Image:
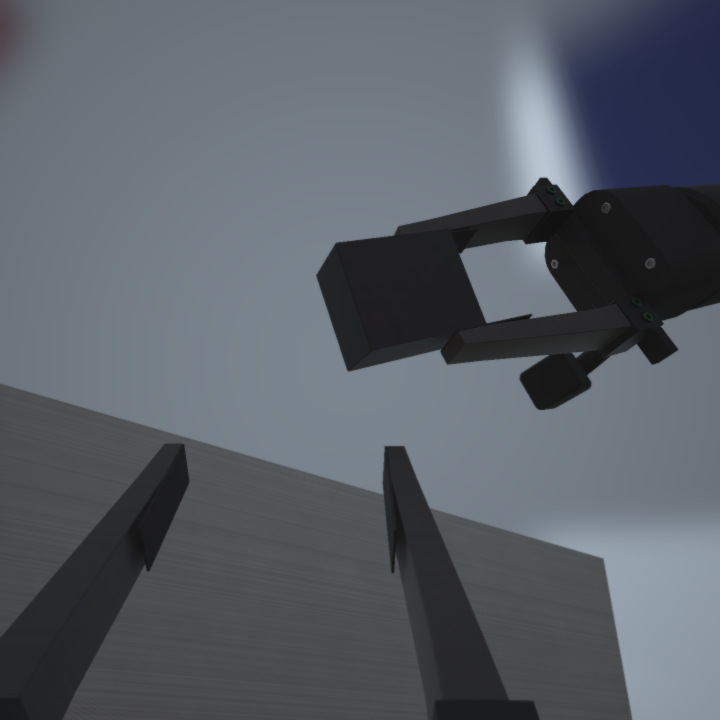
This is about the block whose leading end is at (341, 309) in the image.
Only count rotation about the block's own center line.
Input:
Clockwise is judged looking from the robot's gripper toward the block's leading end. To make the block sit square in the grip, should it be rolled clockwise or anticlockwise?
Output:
Clockwise
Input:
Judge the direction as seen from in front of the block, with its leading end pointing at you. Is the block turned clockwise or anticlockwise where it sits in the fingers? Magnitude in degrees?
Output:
13° clockwise
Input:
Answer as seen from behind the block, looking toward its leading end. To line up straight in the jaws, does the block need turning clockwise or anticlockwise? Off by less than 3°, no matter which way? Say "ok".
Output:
Clockwise
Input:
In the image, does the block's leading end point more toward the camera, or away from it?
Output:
Toward
